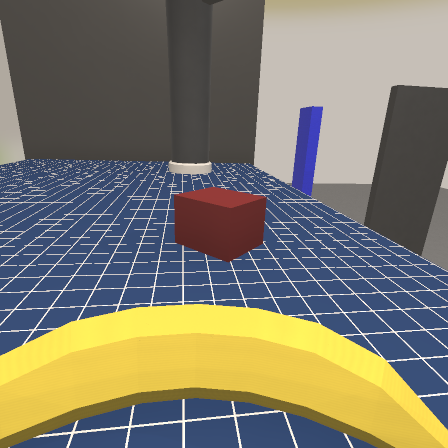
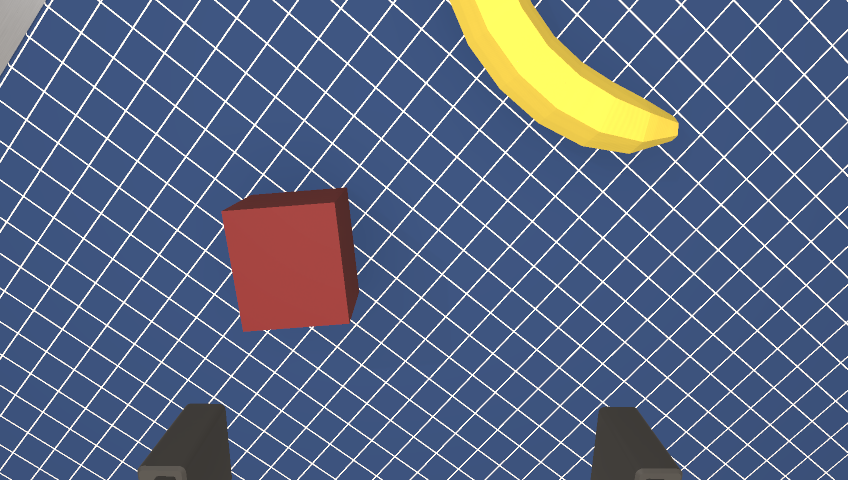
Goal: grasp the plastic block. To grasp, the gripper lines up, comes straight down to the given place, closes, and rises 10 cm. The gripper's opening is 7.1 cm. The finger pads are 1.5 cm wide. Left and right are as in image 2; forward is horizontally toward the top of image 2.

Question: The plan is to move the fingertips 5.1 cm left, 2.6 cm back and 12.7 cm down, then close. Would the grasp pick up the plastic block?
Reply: Yes
